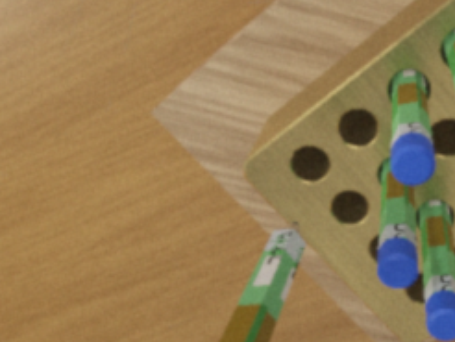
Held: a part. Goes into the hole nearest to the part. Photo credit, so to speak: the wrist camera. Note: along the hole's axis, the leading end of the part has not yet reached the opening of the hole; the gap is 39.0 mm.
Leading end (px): [296, 223]
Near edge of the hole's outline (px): [315, 147]
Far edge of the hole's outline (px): [305, 181]
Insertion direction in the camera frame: [0.04, -0.42, 0.91]
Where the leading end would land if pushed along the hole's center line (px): [312, 166]
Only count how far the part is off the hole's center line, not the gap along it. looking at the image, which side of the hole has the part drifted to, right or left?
right
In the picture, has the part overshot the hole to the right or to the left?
It has overshot to the right.
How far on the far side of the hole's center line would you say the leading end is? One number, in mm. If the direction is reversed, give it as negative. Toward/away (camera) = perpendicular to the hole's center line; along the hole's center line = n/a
0.3
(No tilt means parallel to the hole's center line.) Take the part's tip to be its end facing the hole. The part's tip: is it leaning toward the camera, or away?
away
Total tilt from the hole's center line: 4 degrees
